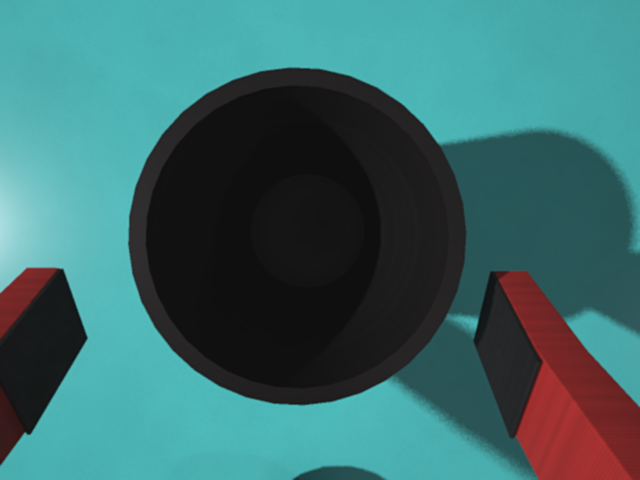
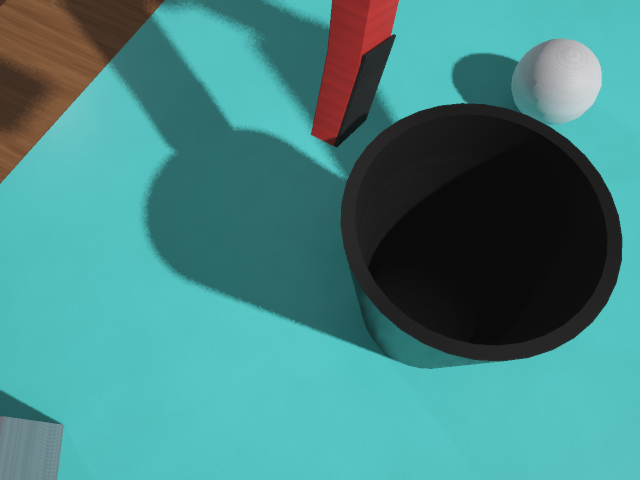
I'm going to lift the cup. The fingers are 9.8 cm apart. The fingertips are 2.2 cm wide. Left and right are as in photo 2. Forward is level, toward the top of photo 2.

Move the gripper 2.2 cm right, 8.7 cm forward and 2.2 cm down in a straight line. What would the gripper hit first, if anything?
Nothing
